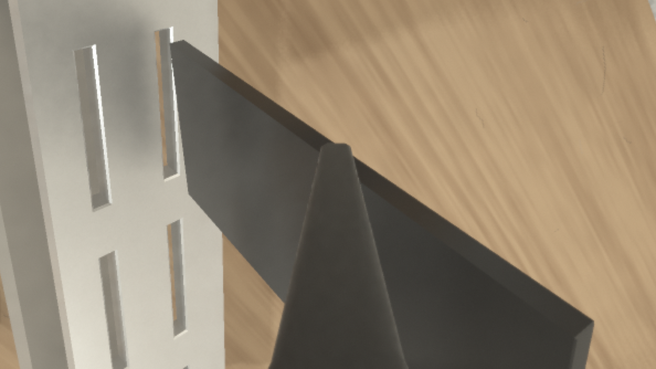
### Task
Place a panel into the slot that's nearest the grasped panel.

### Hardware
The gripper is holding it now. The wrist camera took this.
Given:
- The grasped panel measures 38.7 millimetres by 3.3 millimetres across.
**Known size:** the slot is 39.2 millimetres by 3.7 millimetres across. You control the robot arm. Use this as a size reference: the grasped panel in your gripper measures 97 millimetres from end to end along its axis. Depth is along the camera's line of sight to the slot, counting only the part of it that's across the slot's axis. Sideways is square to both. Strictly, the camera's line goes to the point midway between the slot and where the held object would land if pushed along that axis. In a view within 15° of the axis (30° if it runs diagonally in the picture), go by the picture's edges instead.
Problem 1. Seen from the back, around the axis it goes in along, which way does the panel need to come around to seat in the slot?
Clockwise
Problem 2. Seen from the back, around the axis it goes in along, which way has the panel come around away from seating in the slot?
Counterclockwise
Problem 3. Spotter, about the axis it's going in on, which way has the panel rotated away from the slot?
Counterclockwise
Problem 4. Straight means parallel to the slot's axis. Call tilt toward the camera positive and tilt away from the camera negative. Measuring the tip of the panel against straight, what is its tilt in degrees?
-8°
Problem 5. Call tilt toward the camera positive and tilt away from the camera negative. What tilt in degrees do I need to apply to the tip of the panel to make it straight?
+8°
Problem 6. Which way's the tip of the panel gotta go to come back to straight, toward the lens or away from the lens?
Toward
